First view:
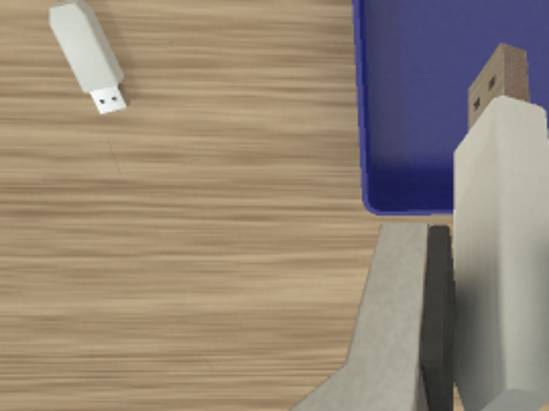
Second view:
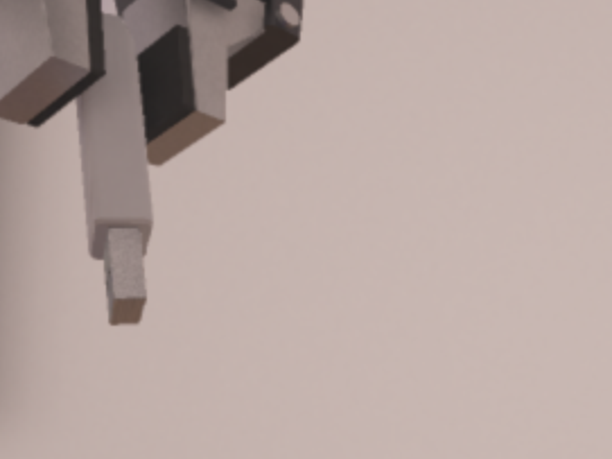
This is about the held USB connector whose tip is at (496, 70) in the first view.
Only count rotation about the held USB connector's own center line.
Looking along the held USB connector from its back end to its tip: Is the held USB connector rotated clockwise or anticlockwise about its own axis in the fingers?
Clockwise
